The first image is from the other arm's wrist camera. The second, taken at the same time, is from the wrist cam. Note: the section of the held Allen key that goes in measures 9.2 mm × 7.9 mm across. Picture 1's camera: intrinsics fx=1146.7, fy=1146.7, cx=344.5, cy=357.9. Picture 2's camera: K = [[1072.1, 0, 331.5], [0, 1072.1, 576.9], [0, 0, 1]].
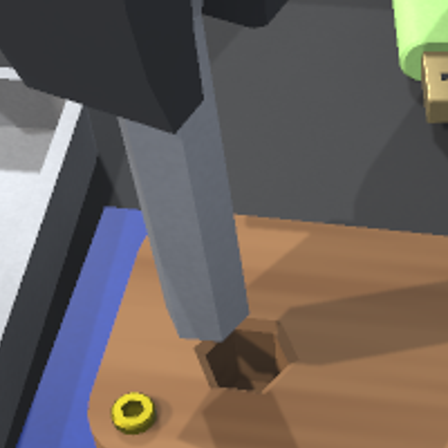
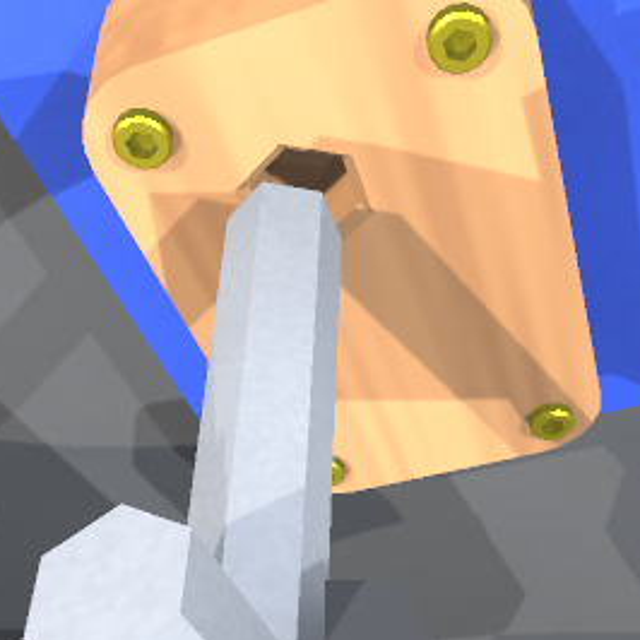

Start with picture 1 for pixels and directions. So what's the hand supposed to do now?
Swing the held Allen key's back end 2 degrees to the right, pivoting on its tip. Move the held Allen key 3.6 mm to the right and 0.7 mm toward the viewer. Then slide it straight in.
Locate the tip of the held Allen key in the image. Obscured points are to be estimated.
(208, 313)
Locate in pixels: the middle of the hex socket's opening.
(246, 354)
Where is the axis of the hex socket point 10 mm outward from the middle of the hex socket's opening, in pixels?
(240, 296)
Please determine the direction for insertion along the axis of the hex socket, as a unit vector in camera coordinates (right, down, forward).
[0.00, 0.61, 0.80]
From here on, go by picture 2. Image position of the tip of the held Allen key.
(285, 224)
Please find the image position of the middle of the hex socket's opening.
(304, 202)
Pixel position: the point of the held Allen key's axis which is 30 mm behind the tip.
(259, 527)
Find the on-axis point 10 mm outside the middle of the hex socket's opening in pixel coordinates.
(304, 283)
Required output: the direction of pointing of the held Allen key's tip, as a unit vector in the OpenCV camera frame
[0.03, -0.83, 0.56]
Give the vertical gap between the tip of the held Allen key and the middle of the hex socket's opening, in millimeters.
6.9 mm
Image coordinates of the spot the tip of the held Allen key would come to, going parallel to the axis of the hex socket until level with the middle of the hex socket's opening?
(286, 169)
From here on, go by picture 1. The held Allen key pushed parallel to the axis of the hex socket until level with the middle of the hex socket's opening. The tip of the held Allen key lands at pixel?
(214, 352)
